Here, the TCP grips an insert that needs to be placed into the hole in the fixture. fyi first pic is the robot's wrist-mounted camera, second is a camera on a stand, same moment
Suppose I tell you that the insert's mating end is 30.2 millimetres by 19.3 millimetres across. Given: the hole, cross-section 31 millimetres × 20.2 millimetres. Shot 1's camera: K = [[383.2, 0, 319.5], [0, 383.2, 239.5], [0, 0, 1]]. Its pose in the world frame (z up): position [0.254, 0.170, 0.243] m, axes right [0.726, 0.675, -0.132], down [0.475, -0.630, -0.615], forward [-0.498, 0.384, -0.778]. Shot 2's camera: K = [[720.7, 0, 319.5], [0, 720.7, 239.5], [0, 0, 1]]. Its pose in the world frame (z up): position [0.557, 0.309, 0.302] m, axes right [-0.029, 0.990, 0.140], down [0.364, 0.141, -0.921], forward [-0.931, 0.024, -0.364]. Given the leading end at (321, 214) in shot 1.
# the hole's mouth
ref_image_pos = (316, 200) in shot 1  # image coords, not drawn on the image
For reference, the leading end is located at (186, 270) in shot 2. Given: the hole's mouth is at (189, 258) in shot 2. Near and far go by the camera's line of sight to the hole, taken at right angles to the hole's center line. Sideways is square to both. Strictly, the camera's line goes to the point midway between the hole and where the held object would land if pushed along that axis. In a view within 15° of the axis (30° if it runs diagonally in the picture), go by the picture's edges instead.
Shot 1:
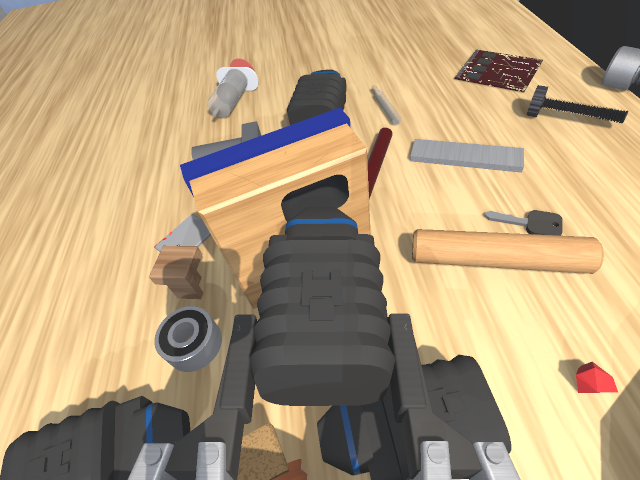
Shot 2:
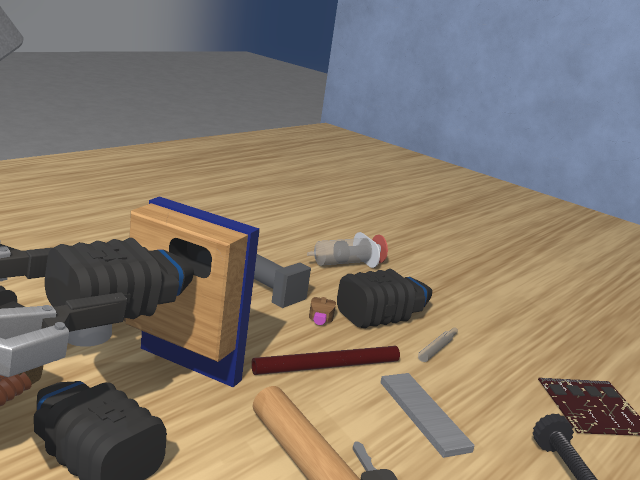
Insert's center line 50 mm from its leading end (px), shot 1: (322, 312)
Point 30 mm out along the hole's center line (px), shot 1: (344, 248)
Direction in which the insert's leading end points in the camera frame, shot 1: [0.00, -0.74, 0.67]
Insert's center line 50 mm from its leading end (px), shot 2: (108, 280)
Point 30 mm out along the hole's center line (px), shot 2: (158, 273)
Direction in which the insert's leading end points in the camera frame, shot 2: [0.73, -0.09, 0.68]
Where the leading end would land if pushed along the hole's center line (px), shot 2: (189, 268)
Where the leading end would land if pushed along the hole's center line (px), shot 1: (318, 210)
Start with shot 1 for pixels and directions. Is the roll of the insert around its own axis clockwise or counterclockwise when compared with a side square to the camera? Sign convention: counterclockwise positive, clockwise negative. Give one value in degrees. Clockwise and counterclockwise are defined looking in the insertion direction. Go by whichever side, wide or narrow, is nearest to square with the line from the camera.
0
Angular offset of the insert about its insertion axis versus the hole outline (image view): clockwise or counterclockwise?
clockwise
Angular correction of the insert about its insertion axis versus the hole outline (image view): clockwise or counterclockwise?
counterclockwise
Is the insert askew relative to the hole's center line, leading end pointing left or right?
Right
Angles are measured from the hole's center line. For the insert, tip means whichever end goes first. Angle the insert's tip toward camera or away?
toward
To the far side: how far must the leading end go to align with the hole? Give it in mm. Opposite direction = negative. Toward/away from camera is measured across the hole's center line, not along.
-6.7
